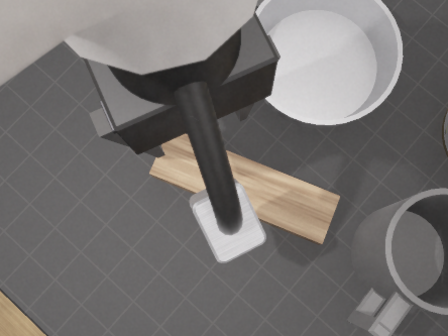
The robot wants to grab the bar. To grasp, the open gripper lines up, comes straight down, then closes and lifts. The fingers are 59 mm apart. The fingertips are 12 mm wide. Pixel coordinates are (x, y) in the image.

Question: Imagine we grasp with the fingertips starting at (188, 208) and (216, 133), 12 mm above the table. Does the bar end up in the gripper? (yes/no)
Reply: yes
